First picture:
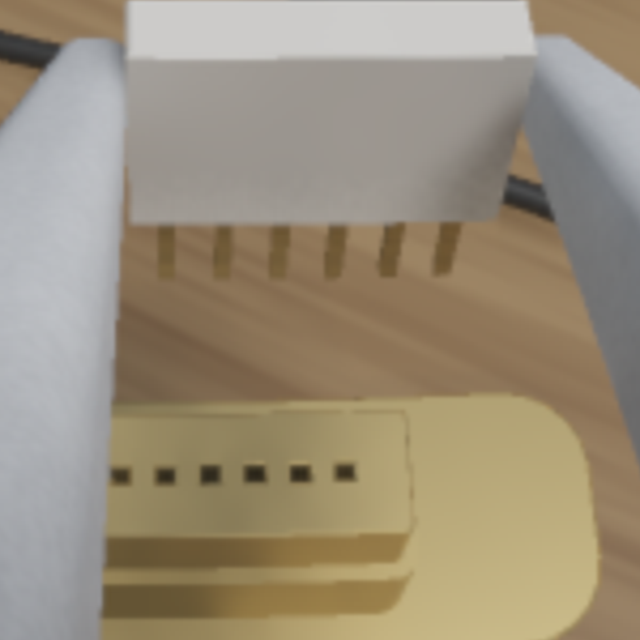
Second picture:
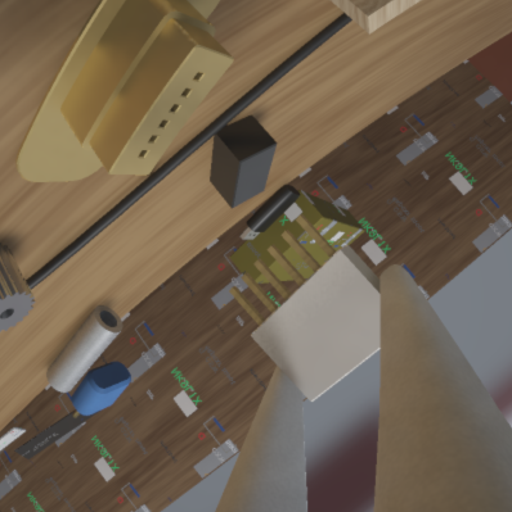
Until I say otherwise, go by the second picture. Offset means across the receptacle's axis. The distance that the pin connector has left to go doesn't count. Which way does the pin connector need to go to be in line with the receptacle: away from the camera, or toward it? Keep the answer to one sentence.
It needs to go toward the camera.
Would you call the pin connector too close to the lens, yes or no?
No
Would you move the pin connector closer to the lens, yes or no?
Yes
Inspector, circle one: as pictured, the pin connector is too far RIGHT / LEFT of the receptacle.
Left
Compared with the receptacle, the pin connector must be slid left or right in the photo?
Right
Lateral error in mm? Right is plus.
-3 mm
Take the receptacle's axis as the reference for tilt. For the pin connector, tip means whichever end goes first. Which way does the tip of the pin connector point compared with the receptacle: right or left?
Left
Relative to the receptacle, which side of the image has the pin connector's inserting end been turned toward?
Left
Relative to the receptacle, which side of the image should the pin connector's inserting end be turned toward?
Right
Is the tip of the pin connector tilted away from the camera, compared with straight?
No
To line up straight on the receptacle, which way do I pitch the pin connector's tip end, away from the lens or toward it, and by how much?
Away from the lens, 6°
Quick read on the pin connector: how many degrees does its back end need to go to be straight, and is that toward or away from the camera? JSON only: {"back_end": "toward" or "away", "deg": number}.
{"back_end": "toward", "deg": 6}
